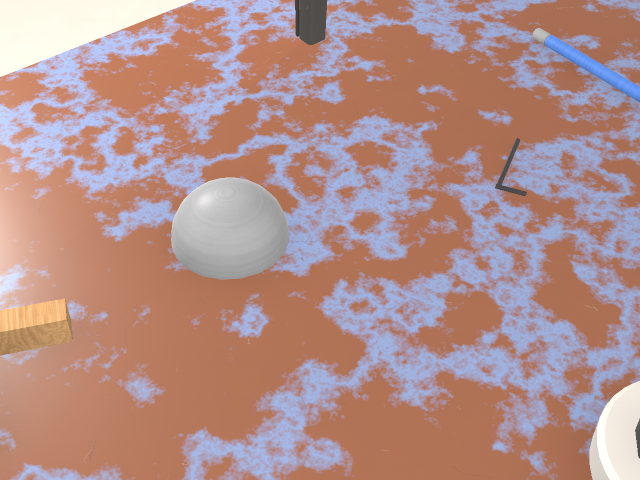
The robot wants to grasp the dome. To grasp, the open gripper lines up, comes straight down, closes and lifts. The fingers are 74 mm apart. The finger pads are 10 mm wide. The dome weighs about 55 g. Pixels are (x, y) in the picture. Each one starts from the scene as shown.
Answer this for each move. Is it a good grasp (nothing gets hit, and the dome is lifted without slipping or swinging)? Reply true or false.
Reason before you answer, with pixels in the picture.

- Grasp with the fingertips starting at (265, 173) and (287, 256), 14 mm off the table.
Way in: clear.
The fingers overlap it by 12 mm from their tips.
They meet a corner or a slope.
That's too steep for friction to hold.
Answer: false

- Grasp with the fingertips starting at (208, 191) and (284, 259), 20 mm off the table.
Way in: a finger hits the dome at (210, 181).
Answer: false
